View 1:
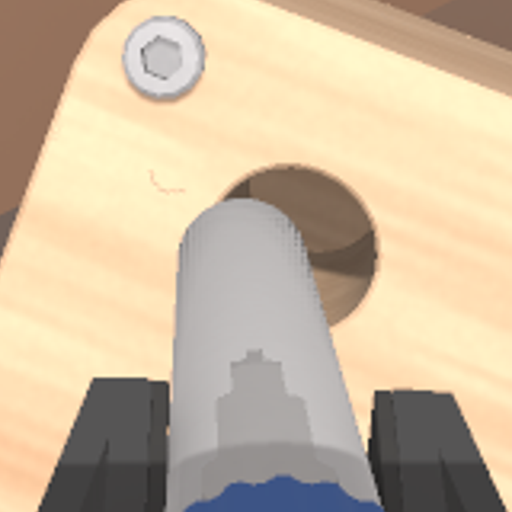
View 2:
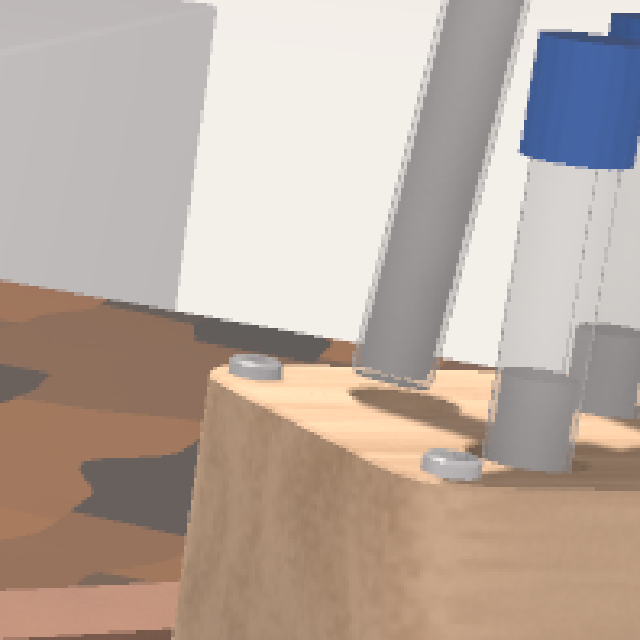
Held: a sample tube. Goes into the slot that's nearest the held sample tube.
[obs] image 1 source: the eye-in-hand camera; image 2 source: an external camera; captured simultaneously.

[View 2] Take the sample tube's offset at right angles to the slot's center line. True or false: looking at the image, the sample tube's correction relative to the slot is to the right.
True
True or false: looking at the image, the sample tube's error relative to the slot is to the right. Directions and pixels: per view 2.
False
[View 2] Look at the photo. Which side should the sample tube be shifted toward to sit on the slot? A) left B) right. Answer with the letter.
B
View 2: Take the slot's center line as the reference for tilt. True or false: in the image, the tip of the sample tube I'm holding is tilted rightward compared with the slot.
False
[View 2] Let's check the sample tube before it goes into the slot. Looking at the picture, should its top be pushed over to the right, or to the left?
Left
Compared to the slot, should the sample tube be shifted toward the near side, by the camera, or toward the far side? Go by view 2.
Toward the far side, 2.4 mm.
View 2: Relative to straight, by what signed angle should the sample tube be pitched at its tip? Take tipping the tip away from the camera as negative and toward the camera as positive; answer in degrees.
-5°
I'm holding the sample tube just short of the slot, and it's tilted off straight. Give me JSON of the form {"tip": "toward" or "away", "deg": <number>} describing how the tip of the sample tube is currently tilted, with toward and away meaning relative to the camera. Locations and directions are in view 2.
{"tip": "toward", "deg": 5}
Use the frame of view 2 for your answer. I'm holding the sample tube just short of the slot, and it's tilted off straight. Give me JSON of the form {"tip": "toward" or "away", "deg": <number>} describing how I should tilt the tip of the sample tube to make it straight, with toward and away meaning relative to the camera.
{"tip": "away", "deg": 5}
